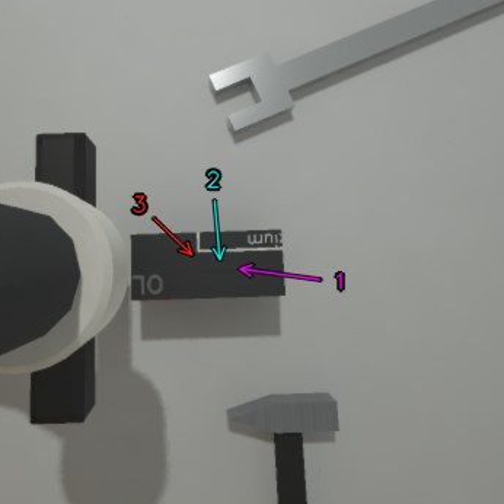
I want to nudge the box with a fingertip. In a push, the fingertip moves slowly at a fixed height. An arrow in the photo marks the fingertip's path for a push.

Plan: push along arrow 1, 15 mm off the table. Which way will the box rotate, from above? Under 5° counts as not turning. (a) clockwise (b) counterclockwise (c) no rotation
c
